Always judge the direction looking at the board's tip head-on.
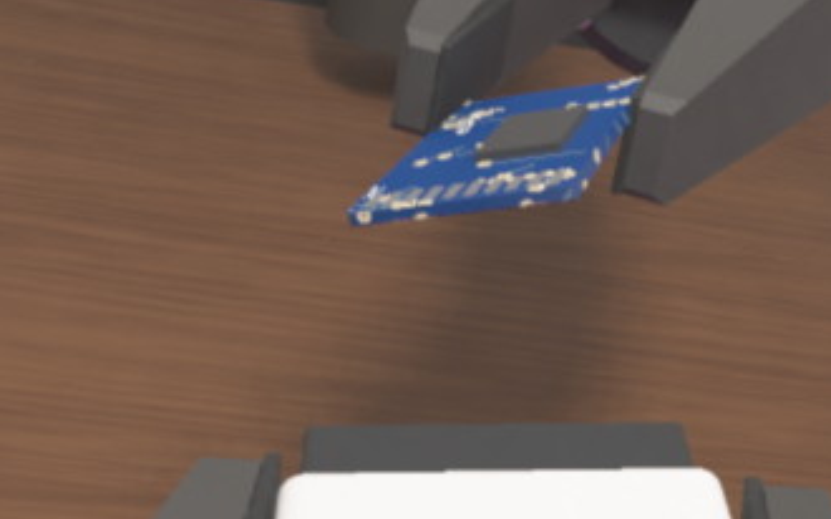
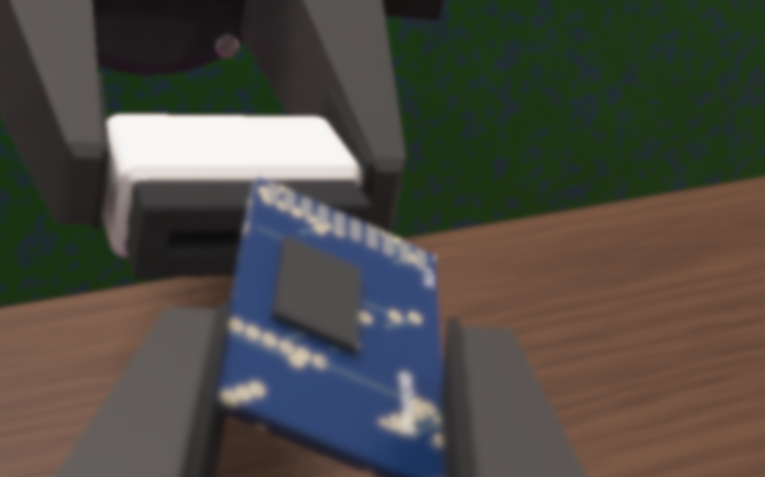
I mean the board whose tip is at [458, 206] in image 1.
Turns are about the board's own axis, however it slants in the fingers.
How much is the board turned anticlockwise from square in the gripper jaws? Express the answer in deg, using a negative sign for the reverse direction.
+24
